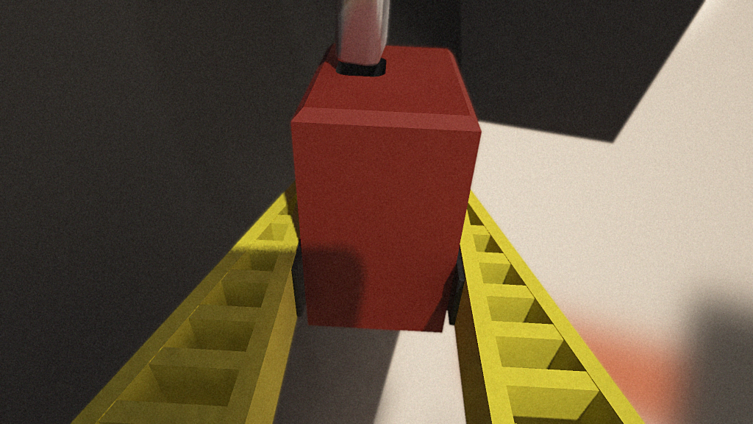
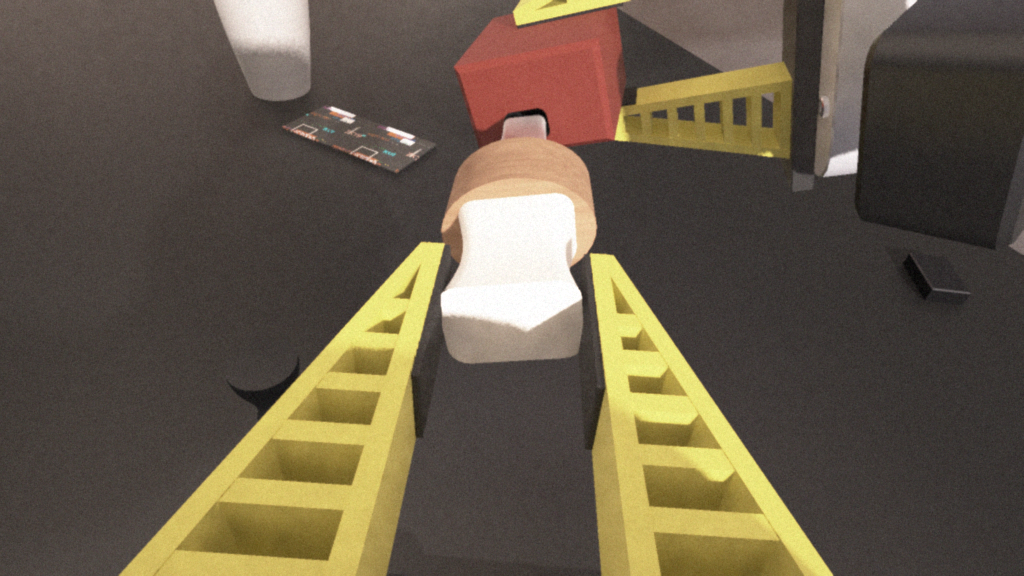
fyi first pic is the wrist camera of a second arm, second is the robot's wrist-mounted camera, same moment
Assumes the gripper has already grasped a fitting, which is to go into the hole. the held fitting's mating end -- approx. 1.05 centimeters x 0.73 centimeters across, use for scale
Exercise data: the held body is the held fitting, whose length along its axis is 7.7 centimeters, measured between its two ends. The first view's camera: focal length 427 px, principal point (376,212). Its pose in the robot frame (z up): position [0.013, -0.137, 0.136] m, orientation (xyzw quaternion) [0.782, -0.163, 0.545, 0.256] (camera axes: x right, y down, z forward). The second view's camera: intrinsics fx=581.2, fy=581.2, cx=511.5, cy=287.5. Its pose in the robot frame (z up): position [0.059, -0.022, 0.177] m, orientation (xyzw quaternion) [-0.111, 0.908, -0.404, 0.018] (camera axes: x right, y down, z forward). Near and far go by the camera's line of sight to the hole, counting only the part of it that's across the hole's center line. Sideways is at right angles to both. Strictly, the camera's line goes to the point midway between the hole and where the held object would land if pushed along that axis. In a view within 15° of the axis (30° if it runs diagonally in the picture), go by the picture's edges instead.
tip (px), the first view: (361,50)
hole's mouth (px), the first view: (361,65)
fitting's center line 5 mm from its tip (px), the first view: (362,20)
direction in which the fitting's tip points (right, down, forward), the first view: [-0.06, 0.69, 0.72]
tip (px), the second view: (525,130)
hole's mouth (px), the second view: (527,125)
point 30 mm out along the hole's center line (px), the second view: (500,184)
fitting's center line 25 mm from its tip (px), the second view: (522,172)
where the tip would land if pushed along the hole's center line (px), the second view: (527,125)
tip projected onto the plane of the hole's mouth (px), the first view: (361,65)

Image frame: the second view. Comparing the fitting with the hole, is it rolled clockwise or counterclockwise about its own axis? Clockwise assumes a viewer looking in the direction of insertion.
clockwise

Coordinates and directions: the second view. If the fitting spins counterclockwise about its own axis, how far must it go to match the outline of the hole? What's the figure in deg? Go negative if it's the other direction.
7

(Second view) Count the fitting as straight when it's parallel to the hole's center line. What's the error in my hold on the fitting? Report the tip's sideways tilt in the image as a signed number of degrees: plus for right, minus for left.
-8°

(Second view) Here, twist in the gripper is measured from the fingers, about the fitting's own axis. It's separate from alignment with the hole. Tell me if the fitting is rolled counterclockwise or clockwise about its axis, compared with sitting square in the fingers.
counterclockwise

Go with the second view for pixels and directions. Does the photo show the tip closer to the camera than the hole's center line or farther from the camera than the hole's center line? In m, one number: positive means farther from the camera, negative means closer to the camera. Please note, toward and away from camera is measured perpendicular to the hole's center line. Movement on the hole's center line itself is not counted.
0.0000

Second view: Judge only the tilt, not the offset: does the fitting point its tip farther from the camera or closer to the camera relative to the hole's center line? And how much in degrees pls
8° farther

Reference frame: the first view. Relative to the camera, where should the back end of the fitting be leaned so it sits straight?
Away from the camera
